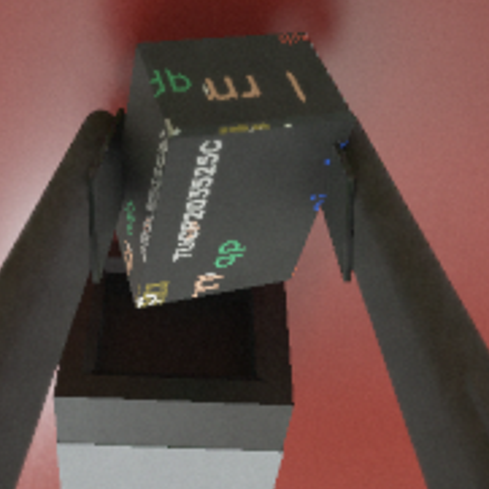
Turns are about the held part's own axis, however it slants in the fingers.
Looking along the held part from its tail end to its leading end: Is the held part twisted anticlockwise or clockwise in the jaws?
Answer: Anticlockwise

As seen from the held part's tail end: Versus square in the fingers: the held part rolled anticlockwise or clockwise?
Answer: Anticlockwise

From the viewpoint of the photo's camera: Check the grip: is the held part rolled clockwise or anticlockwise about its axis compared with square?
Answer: Anticlockwise

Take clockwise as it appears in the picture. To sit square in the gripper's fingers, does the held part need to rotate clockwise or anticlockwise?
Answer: Clockwise
